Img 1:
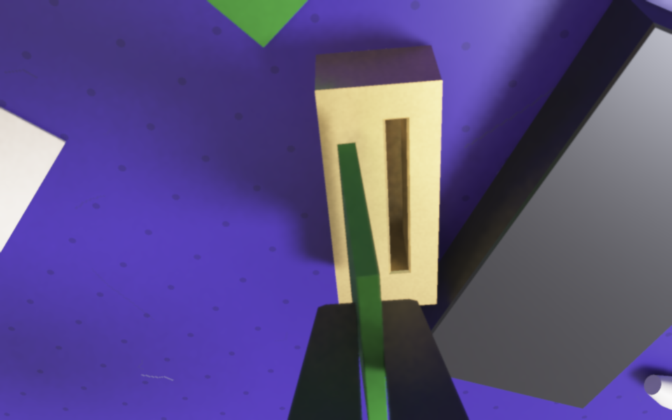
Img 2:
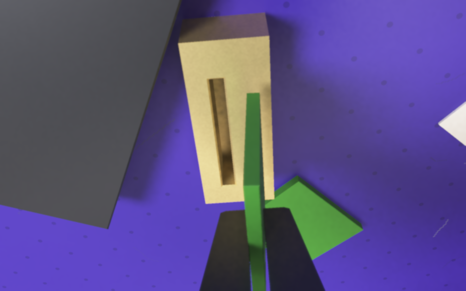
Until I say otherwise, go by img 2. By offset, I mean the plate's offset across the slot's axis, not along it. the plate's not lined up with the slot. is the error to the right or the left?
to the right

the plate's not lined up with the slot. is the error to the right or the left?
to the right

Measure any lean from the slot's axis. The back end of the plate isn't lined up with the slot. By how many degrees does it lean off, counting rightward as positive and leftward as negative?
-4°
